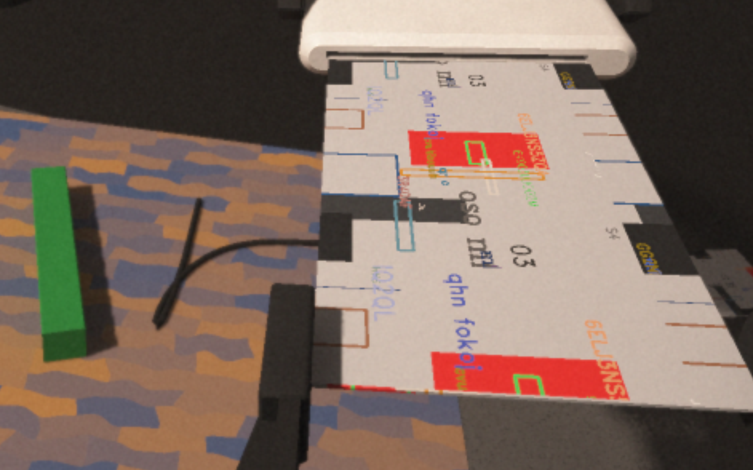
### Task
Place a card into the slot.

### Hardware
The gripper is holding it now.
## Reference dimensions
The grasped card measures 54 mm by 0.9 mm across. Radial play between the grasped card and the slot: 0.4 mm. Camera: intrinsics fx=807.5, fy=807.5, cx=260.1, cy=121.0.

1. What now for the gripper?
It's lined up and straight, so guide it straight in.
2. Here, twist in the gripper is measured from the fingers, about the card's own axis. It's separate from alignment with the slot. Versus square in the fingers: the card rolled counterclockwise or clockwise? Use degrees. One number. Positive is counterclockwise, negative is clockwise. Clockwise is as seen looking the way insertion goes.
1
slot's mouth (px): (454, 56)
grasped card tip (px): (457, 62)
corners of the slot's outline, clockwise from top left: (329, 51), (585, 55), (583, 62), (329, 58)
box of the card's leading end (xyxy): [335, 59, 583, 66]
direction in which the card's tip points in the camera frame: [0.10, -0.54, 0.84]
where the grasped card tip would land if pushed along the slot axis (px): (455, 57)
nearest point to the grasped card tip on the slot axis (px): (456, 62)
